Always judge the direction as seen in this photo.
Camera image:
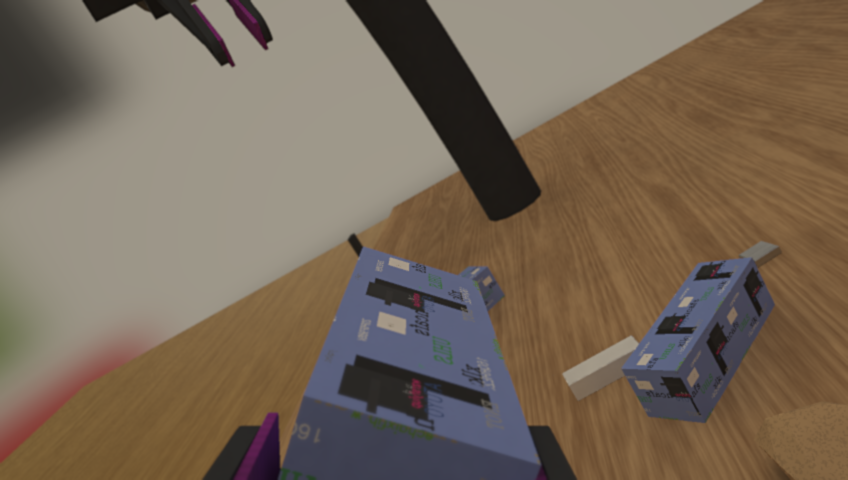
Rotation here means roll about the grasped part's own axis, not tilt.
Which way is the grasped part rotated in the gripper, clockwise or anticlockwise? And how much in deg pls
Clockwise, 17°

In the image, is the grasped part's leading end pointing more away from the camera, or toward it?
Away

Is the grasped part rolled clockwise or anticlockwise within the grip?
Clockwise
